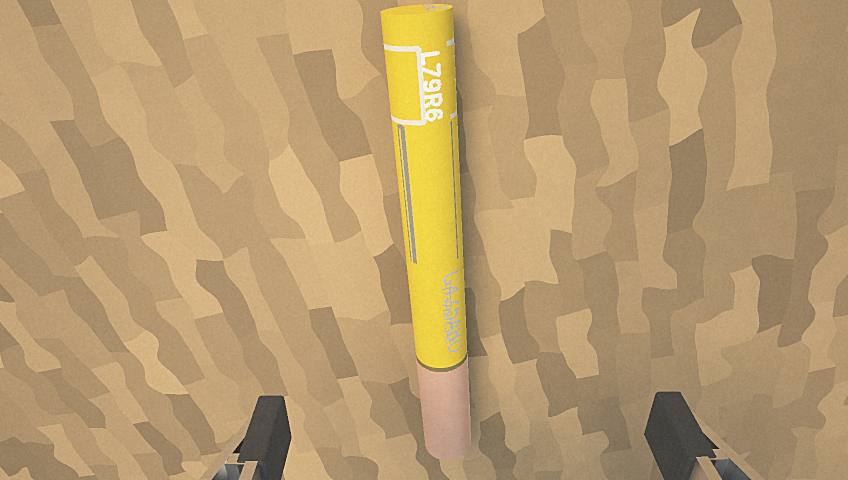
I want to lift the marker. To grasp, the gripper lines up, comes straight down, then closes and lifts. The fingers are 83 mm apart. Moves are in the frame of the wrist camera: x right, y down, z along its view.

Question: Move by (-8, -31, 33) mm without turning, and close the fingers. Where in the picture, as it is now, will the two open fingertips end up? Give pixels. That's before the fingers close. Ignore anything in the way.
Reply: (289, 272) and (573, 269)

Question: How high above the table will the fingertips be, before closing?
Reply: 5 mm

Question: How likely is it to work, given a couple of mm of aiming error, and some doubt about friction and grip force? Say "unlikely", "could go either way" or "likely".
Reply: likely

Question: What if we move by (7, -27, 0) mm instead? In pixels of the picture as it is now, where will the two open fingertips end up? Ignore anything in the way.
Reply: (319, 298) and (679, 294)
